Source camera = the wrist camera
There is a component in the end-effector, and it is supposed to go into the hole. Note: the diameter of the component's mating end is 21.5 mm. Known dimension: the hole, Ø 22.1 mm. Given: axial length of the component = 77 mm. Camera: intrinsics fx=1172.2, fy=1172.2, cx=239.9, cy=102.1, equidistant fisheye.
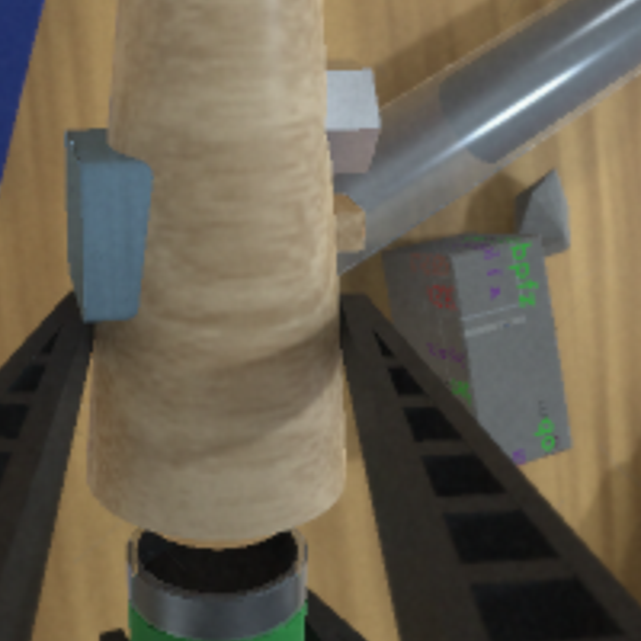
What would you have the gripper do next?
Move the component 1.8 mm to the near side. Then push it straight in.

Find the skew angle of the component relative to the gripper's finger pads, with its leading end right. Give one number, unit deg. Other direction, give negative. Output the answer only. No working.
0
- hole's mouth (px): [217, 547]
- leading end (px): [215, 508]
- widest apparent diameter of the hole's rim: 160 px
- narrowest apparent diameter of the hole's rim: 86 px
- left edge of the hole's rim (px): [136, 546]
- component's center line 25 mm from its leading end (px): [216, 343]
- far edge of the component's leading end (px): [216, 472]
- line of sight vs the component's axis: 58°
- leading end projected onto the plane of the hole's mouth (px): [215, 540]
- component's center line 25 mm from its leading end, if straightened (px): [216, 343]
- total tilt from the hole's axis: 0°
